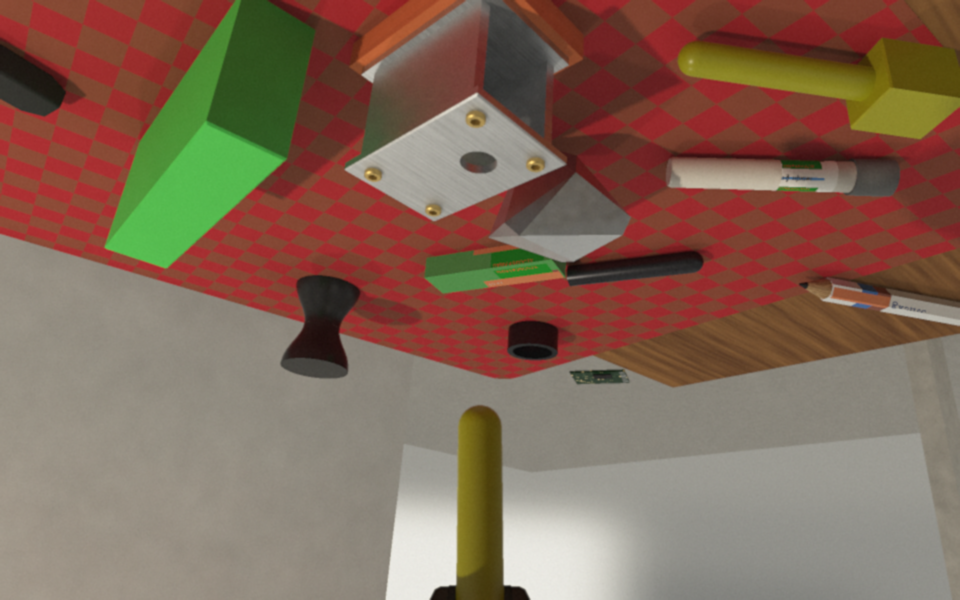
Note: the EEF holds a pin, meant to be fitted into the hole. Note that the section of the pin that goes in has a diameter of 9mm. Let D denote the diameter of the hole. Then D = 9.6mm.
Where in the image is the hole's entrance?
[478, 162]
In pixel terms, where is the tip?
[479, 406]
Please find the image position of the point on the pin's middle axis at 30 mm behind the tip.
[479, 560]
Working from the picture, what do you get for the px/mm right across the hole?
4.0
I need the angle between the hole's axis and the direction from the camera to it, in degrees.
55.1°
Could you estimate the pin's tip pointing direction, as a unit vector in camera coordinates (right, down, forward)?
[0.00, -0.92, 0.40]
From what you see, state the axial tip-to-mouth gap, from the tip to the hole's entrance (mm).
63.5 mm
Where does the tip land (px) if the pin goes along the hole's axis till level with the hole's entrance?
[498, 152]
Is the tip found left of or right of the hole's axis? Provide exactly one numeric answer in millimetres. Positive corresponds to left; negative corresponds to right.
-4.7
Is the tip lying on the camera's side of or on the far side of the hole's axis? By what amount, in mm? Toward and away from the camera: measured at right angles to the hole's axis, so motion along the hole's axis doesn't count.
Camera's side, 4.8 mm
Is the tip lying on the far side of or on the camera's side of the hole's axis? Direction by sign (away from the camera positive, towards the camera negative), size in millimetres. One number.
-4.8
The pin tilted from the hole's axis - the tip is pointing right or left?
Left
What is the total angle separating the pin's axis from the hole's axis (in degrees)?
4.0°
